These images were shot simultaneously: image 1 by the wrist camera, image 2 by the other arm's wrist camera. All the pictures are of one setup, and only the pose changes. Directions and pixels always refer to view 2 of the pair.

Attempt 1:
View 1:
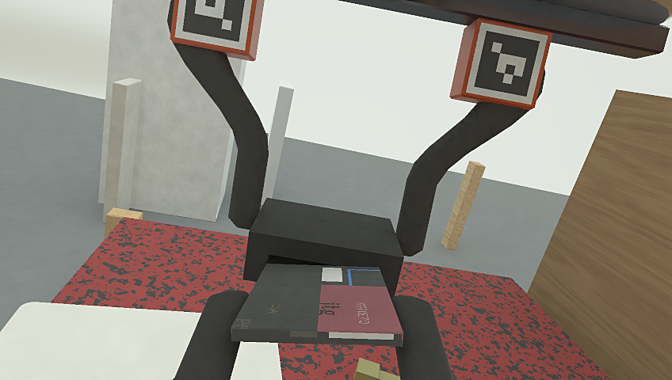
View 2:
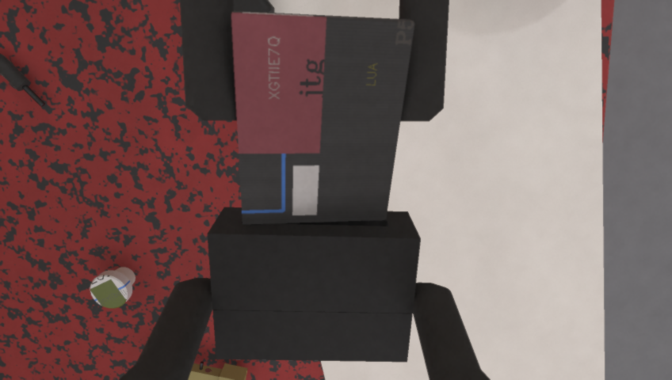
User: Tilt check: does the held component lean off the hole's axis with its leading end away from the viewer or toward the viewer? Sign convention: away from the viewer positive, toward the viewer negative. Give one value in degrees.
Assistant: 10
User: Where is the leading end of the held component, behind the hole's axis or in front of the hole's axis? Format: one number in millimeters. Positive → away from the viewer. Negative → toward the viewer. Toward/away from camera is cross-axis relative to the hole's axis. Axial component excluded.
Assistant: 0
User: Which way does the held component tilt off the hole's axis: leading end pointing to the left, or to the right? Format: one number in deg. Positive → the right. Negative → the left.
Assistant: -1
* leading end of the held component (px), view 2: (315, 219)
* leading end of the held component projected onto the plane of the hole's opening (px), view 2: (315, 221)
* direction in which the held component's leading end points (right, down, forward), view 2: [-0.06, 0.87, 0.49]

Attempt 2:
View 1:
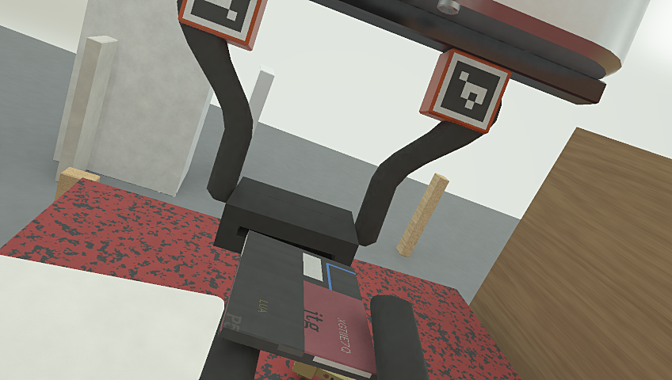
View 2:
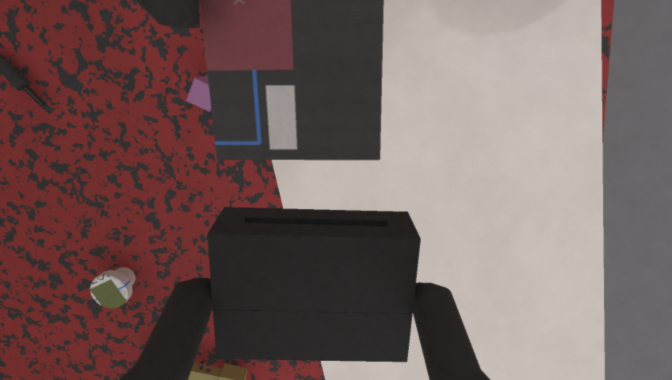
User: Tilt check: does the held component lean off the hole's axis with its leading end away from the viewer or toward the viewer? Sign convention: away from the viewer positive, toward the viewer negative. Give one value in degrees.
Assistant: 0
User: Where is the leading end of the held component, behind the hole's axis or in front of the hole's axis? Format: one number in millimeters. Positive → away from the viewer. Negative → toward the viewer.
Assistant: -5
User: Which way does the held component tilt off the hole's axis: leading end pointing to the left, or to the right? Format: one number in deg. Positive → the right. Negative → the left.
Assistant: 3
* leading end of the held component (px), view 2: (298, 158)
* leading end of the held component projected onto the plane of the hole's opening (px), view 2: (298, 233)
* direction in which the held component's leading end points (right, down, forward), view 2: [0.01, 0.95, 0.32]

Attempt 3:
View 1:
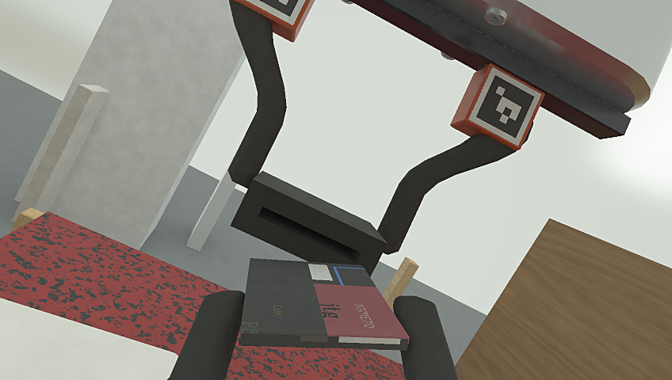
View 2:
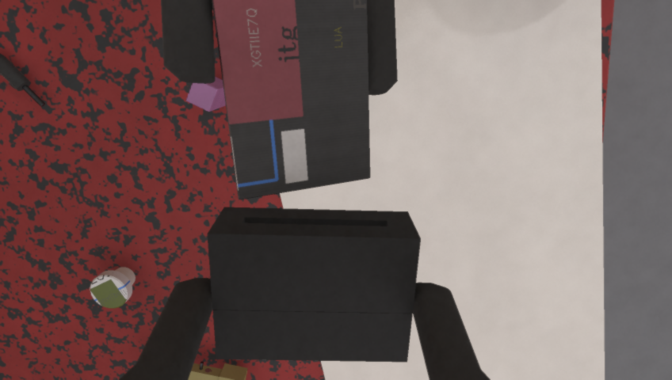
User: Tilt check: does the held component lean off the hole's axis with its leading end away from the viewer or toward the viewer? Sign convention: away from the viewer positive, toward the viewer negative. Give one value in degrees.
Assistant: 0
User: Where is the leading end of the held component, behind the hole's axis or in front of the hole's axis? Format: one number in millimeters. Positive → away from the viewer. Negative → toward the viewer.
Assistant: 6
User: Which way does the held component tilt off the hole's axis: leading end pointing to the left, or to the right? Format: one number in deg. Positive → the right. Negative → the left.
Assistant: 5
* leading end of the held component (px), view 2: (306, 187)
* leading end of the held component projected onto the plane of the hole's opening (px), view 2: (306, 209)
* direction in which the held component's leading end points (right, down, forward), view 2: [0.05, 0.94, 0.33]
